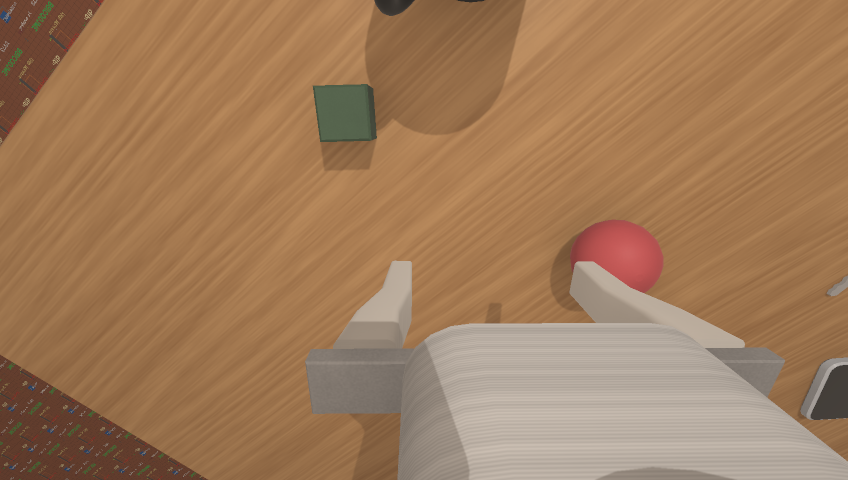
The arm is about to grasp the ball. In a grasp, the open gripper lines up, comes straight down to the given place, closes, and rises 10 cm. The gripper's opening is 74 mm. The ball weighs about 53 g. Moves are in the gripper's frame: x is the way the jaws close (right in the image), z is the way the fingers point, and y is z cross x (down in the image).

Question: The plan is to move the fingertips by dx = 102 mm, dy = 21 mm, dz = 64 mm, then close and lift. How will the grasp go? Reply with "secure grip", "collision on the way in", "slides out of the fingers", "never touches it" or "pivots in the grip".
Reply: secure grip

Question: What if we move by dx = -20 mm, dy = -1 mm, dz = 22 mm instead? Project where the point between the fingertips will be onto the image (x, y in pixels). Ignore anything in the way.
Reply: (444, 257)

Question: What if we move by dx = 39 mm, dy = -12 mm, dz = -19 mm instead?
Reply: (603, 273)

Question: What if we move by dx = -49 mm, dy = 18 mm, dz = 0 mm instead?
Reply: (386, 311)

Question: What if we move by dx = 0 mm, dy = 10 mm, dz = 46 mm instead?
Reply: (474, 258)

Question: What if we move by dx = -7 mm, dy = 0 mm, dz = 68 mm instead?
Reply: (459, 230)

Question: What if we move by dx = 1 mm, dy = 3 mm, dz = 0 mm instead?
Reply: (493, 283)

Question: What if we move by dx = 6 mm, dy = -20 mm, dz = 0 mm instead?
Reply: (510, 237)

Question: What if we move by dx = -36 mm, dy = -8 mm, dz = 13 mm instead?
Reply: (415, 251)
